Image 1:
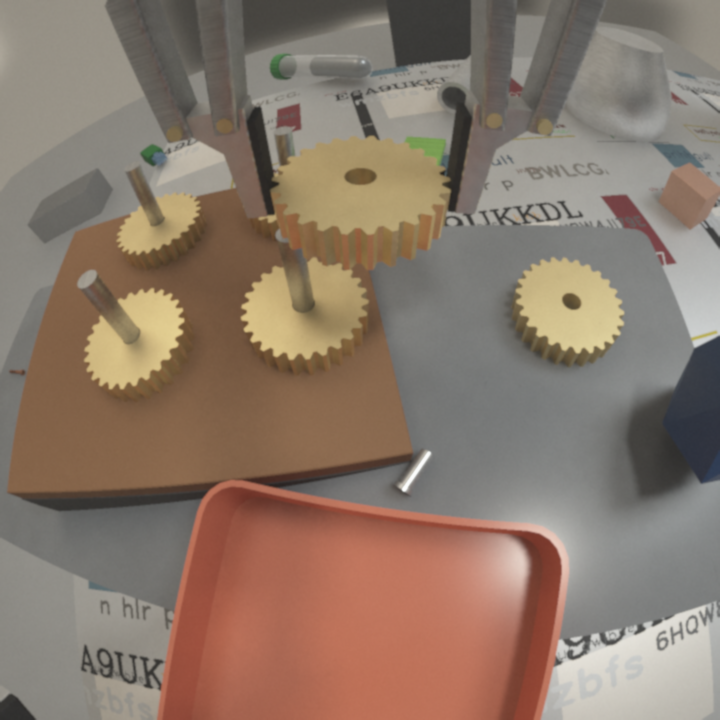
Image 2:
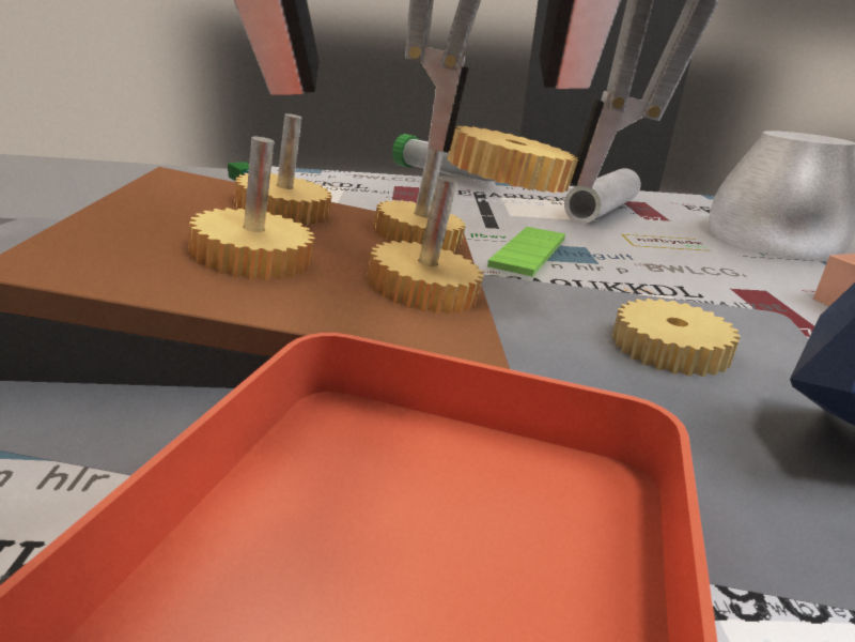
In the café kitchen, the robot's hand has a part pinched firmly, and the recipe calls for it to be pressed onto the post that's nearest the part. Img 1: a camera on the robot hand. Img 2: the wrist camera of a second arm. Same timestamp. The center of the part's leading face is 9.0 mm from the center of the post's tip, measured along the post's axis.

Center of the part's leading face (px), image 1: (361, 210)
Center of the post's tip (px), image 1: (288, 233)
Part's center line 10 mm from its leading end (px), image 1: (360, 185)
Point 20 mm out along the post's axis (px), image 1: (279, 187)
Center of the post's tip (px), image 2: (447, 179)
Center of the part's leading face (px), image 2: (507, 173)
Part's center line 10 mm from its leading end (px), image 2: (513, 151)
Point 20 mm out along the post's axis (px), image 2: (458, 134)
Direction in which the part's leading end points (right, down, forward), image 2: [-0.22, 0.88, 0.42]
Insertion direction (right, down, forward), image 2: [-0.22, 0.88, 0.42]
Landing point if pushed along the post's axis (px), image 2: (502, 192)
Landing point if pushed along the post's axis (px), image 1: (361, 230)
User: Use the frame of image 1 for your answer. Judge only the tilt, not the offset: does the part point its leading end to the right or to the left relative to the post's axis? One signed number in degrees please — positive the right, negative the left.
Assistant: 0
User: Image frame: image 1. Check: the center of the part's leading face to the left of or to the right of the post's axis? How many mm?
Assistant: Right, 25.4 mm
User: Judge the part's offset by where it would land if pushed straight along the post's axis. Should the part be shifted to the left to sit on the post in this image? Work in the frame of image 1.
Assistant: Yes
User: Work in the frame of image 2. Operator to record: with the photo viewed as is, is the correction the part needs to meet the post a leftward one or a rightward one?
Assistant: Leftward
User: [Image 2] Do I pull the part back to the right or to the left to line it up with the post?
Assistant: left
